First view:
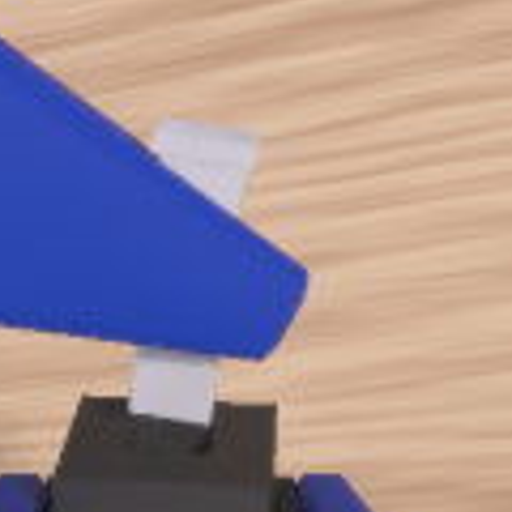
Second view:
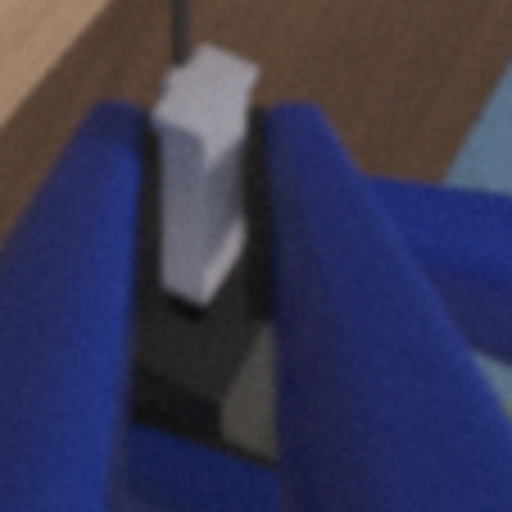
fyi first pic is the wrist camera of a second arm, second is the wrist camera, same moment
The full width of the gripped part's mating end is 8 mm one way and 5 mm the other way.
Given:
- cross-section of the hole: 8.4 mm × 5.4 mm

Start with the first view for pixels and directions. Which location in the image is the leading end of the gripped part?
(171, 409)
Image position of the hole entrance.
(169, 439)
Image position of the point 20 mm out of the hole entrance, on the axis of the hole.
(169, 248)
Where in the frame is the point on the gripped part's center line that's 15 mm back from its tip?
(190, 265)
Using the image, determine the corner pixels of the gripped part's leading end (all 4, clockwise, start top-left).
(134, 391), (213, 404), (209, 427), (127, 413)
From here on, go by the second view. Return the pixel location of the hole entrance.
(196, 281)
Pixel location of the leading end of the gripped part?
(202, 266)
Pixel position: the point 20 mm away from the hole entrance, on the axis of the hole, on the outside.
(188, 184)
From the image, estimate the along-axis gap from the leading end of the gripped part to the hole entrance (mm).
3.6
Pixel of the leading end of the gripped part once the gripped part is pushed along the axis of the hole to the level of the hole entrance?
(204, 282)
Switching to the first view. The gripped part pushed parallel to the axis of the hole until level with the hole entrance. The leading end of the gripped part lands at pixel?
(171, 442)
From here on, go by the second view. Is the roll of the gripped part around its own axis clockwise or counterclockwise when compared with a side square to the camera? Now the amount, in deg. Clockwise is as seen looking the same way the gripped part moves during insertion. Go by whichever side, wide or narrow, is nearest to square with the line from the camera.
29.6 degrees clockwise
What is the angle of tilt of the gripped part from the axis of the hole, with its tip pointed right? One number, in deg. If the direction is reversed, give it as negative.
-2.8
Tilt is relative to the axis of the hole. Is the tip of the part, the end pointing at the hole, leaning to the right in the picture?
No
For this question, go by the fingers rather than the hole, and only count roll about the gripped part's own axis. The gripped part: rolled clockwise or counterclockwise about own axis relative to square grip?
Clockwise
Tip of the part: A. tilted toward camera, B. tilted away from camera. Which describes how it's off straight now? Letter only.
A
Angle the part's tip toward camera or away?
away
